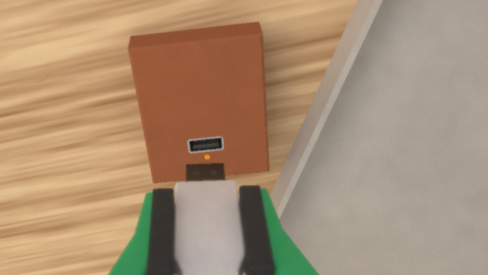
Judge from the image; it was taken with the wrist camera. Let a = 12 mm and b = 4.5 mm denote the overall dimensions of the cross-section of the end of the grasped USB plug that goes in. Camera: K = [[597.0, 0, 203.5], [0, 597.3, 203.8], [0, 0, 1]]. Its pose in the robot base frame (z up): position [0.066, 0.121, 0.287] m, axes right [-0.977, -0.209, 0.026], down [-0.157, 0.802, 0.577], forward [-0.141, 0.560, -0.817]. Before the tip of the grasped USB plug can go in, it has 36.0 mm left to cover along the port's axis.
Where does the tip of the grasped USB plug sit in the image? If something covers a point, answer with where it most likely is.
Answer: [204, 169]
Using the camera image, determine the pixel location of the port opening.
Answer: [205, 144]
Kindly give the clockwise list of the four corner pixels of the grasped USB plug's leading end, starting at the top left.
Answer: [185, 163], [223, 162], [223, 174], [186, 175]
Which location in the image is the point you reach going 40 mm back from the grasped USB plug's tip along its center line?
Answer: [209, 250]
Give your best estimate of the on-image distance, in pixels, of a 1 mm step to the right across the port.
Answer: 2.7
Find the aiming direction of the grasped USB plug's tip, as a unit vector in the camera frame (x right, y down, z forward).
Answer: [-0.03, -0.58, 0.82]
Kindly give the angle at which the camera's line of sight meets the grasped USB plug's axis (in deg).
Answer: 32°
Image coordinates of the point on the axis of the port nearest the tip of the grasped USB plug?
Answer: [208, 199]
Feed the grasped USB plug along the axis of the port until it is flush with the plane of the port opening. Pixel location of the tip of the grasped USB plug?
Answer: [202, 117]
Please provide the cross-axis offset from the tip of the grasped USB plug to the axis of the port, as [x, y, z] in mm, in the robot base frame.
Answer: [-3.7, 11.1, 0.0]
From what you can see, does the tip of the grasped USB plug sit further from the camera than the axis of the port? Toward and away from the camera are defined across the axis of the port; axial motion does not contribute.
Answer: No
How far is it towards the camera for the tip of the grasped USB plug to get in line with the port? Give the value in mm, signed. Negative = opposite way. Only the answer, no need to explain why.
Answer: -11.6
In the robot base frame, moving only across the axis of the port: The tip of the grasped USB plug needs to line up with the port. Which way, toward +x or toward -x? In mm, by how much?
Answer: -x, 3.7 mm
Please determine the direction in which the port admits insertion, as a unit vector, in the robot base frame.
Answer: [0.00, 0.00, -1.00]
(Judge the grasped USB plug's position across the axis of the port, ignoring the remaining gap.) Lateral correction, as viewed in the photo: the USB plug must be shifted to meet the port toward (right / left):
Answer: Right
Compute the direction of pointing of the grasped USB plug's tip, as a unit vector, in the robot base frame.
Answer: [0.00, 0.00, -1.00]
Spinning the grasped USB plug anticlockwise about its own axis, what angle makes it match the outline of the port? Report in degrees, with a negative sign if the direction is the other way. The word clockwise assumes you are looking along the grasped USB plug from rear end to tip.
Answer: 5
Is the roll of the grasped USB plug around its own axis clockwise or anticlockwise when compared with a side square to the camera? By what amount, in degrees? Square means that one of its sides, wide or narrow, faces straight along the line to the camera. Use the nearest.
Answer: Clockwise, 1°
